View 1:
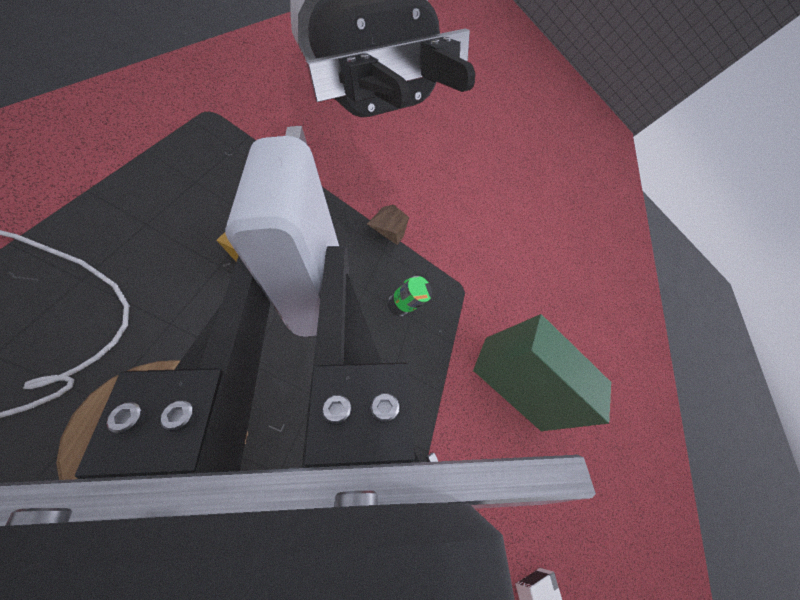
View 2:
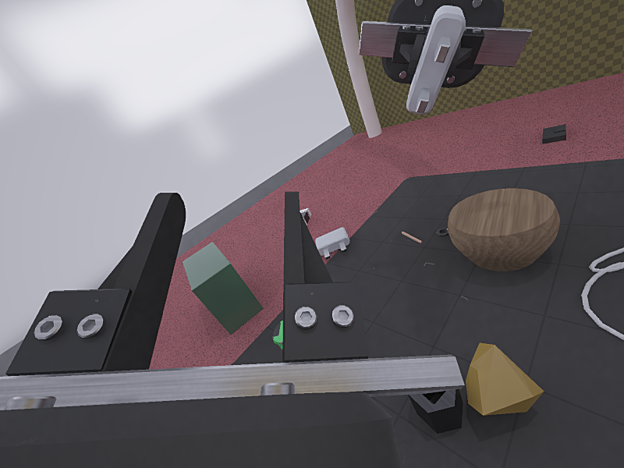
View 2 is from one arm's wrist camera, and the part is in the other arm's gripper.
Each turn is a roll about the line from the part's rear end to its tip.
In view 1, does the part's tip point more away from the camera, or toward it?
away
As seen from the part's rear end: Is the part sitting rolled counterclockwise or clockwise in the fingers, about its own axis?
counterclockwise
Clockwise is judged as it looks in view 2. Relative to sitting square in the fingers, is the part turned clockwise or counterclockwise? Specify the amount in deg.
clockwise, 5 deg
